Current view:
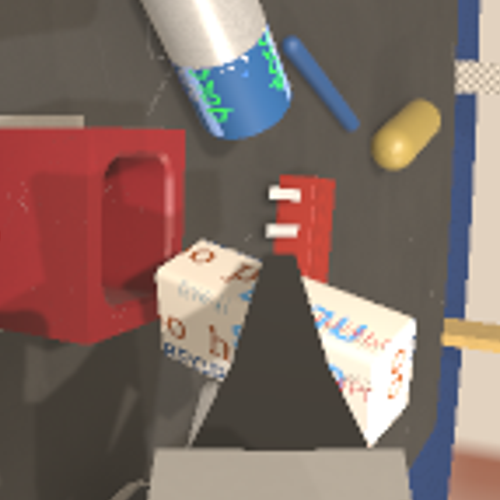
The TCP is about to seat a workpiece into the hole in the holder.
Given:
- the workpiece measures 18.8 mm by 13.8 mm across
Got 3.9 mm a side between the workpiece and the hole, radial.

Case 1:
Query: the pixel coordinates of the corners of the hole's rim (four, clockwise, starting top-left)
(106, 158), (171, 155), (168, 290), (105, 311)

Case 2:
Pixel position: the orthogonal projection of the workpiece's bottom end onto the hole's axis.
(183, 233)

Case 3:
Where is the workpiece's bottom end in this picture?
(183, 296)

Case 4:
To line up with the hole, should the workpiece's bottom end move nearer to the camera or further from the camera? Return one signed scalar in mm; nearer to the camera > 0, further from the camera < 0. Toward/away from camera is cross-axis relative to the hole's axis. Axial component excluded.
2.9

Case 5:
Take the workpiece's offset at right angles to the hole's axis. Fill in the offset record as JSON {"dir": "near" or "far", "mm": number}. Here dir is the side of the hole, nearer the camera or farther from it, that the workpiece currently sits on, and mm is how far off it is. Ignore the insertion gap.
{"dir": "far", "mm": 2.9}

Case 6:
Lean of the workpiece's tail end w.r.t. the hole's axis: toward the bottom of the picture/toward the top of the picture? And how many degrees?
down, 12 deg

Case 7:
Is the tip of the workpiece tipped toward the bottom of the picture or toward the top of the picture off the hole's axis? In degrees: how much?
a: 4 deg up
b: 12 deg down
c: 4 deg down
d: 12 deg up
d

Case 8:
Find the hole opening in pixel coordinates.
(139, 229)

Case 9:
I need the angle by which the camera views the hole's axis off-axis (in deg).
57 deg

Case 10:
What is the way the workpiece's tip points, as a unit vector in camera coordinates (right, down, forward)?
[-0.82, -0.34, 0.46]

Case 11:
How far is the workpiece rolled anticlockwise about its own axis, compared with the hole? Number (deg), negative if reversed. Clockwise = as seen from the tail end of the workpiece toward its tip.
21

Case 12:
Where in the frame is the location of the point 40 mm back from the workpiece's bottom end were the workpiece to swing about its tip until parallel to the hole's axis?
(399, 326)

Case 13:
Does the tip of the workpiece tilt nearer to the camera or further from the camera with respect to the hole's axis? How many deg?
further, 7 deg

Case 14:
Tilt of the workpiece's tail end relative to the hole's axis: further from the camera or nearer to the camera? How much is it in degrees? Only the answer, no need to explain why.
nearer, 7 deg

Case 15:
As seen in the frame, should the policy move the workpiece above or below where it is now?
Above

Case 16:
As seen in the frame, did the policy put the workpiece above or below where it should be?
Below
